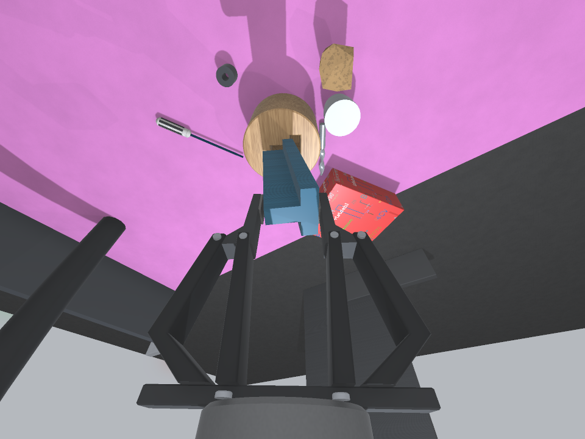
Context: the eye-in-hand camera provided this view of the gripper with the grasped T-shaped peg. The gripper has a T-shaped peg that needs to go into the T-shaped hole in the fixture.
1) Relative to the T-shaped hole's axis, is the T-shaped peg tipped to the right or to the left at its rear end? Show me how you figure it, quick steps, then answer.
Tip at (278, 155)
50 mm back along its center line: (281, 168)
If it were straight, that would be at (275, 177)
The difference has a component of 5.1 px to the right
At about 0.99 px/mm, that's 5.1 / 0.99 = 5.2 mm
Its rear end leans asin(5.2 / 50) = 6° that way, so its tip points to the left
Final answer: right
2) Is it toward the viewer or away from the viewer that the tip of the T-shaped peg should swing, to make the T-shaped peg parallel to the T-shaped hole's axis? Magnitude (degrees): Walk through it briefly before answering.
If it were straight, the T-shaped peg would be seen about 27° from end-on
It's seen about 16° from end-on
Its rear end leans 27 - 16 = 11° toward the viewer, so its tip points away from the viewer
Final answer: 11° toward
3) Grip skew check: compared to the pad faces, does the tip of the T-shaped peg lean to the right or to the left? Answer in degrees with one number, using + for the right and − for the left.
-8
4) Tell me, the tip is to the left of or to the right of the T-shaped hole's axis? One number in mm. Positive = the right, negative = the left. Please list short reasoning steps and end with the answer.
Tip at (278, 155), T-shaped hole at (285, 150)
Gap along the axis ≈ 9.2 mm
Pushed straight in, it lands at (278, 151)
Its miss has a component of 6.9 px to the left
Scale that way ≈ 0.82 px/mm
Offset = 6.9 / 0.82 = 8.4 mm
Final answer: -8.4
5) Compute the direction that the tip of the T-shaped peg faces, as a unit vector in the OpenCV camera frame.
[-0.11, -0.50, 0.86]
